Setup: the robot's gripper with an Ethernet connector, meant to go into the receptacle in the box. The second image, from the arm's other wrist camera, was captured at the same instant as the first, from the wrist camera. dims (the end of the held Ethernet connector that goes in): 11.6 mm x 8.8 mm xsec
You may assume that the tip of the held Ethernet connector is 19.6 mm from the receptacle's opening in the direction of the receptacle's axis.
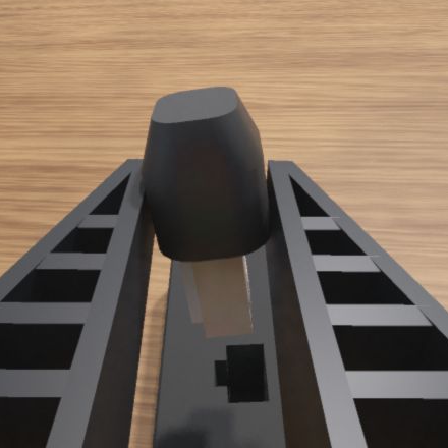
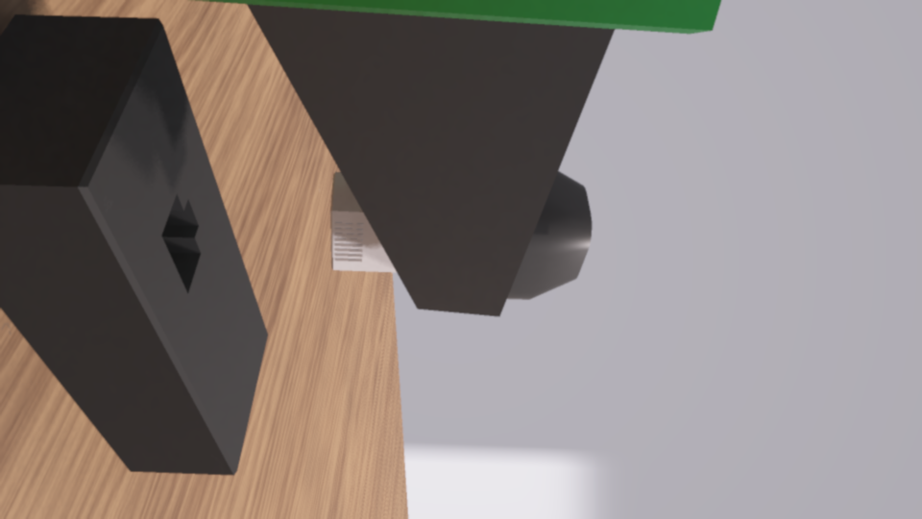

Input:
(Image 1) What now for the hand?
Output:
Swing the Ethernet connector's back end 4.4° right and 6.3° to the near side, pivoting on its leading end. Shift the Ethernet connector 2.2 mm right and 2.9 mm to the far side. Then guide it straight in.
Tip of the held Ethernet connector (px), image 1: [229, 309]
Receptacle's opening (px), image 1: [246, 372]
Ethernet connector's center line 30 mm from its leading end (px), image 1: [198, 122]
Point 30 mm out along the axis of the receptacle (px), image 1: [240, 243]
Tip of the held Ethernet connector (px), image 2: [332, 222]
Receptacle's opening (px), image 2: [182, 245]
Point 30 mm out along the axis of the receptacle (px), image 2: [412, 252]
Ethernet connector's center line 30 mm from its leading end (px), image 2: [560, 232]
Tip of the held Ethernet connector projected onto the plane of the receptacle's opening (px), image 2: [180, 217]
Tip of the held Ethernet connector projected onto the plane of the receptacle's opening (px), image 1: [234, 386]

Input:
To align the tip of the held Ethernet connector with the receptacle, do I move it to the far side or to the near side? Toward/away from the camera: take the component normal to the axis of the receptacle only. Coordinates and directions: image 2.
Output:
Far side

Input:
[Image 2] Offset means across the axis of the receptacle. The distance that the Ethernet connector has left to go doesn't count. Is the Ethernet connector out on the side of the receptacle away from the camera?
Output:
No
